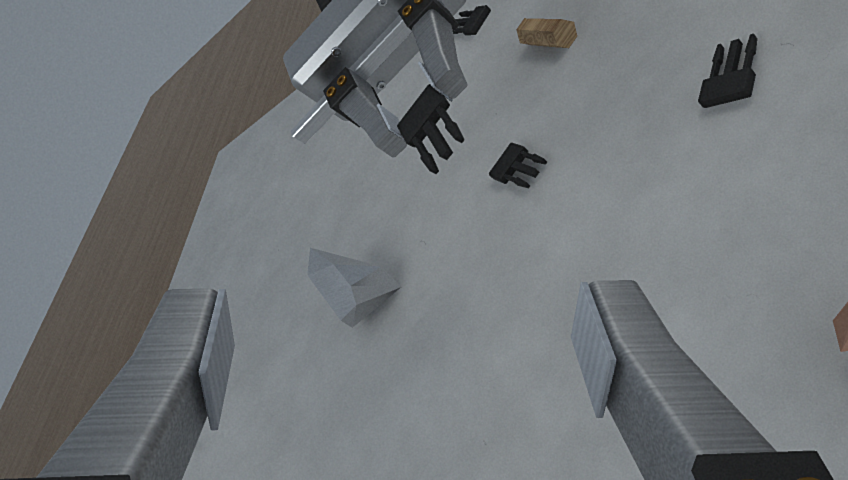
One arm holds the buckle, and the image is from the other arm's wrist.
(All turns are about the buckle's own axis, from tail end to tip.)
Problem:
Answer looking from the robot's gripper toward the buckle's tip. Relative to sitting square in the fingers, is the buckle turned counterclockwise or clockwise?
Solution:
clockwise
